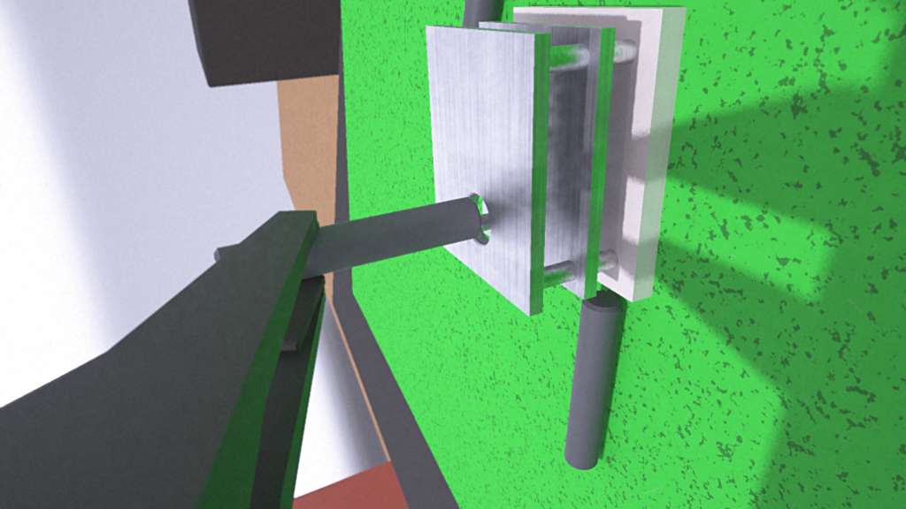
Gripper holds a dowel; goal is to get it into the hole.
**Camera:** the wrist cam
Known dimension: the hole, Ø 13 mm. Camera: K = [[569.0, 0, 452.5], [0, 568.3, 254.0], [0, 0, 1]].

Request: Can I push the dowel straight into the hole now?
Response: Yes. It's lined up and straight, so slide it straight in.
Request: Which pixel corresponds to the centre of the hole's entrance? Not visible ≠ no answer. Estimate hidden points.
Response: [477, 219]
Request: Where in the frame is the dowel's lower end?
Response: [473, 217]
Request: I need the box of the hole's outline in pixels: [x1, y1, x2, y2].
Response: [465, 194, 489, 245]
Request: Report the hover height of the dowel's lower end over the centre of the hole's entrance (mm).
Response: 1.0 mm
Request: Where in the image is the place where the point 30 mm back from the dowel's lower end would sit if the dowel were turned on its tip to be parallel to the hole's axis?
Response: [356, 242]
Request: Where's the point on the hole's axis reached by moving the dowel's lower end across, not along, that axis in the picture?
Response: [473, 220]
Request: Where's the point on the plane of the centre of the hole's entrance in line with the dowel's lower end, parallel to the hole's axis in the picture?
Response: [476, 216]
